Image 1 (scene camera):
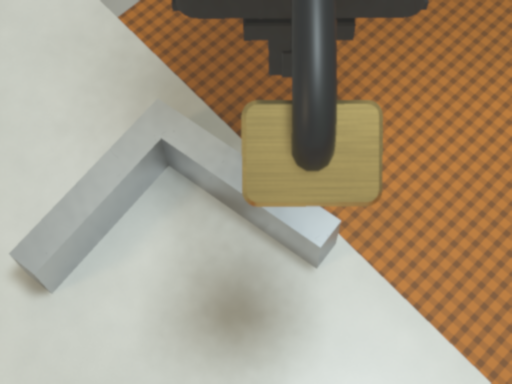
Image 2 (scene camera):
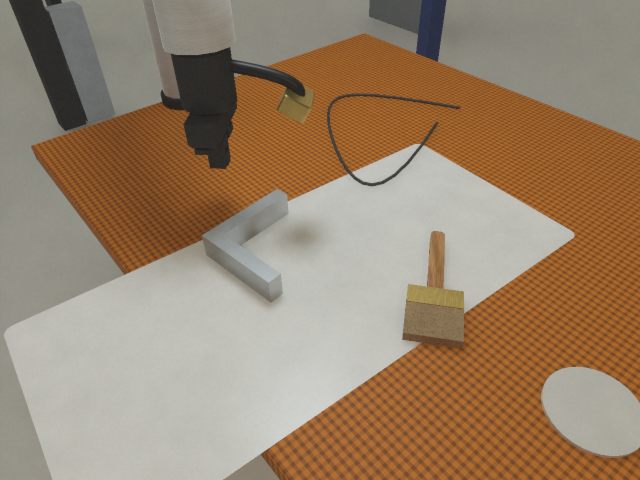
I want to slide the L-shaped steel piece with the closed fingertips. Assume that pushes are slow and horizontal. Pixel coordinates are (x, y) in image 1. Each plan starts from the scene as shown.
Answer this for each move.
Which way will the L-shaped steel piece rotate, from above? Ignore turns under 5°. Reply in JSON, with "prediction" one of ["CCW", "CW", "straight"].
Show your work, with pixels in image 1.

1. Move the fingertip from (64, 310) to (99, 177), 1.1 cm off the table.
Center of mass: (174, 193)
Looking along the push, its line passes 4.7 cm left of the center of mass.
Pushing on the left turns it clockwise.
Answer: {"prediction": "CW"}

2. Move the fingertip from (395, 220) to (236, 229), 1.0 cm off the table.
Center of mass: (174, 193)
Looking along the push, its line passes 2.1 cm left of the center of mass.
Pushing on the left turns it clockwise.
Answer: {"prediction": "CW"}

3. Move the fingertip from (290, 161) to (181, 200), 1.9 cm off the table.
Center of mass: (174, 193)
Looking along the push, its line passes 0.7 cm left of the center of mass.
Pushing on the left turns it clockwise.
Answer: {"prediction": "CW"}
